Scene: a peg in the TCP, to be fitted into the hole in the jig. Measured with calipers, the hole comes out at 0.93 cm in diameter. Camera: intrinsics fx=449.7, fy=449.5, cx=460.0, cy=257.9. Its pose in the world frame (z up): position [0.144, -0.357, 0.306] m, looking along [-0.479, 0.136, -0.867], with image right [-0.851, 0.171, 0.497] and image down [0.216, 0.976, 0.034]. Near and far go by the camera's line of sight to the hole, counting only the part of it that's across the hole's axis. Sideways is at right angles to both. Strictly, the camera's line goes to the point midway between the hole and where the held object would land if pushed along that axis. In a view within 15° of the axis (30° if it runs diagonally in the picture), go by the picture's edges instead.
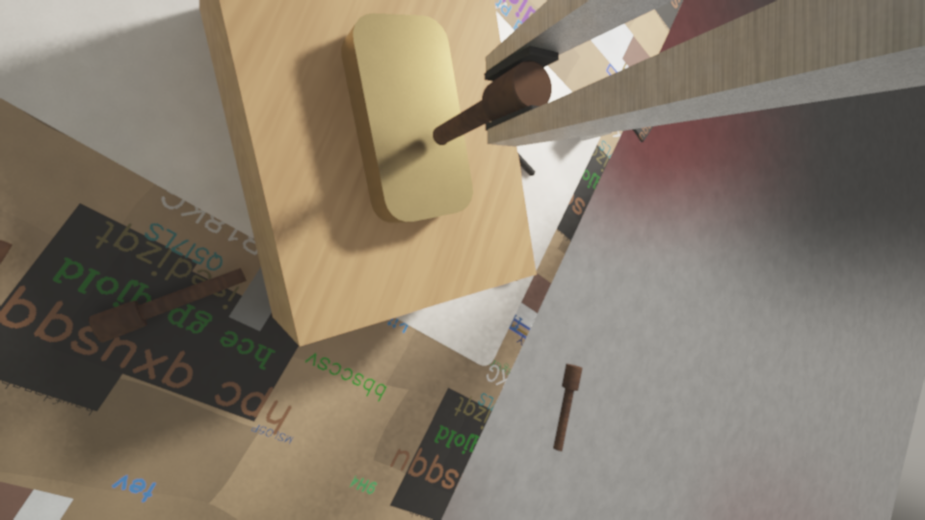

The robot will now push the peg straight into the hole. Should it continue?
No. Swing the peg's back end 2° toward the bottom of the picture and 4° away from the viewer, pivoting on its tip. Shift the peg 4 mm away from the viewer. Then guide it straight in.

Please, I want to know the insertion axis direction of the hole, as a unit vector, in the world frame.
[0.00, 0.00, -1.00]

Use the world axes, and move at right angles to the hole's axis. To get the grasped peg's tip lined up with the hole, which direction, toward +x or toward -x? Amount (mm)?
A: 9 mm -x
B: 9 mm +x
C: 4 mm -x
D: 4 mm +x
C

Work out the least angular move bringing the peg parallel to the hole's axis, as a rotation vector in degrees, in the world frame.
[-1, -5, 0]

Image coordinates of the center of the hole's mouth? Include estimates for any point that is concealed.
(441, 135)

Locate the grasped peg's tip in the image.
(440, 135)

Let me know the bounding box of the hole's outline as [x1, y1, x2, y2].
[432, 126, 449, 145]

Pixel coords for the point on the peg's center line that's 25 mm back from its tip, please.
(464, 122)

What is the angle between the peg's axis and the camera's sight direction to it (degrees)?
26

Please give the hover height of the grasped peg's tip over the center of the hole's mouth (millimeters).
7

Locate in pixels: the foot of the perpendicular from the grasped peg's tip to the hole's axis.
(448, 132)

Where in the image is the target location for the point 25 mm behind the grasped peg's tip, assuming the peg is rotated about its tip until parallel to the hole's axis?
(468, 123)

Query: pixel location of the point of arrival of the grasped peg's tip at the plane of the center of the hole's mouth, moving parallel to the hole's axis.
(434, 138)

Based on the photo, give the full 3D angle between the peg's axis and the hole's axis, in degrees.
5
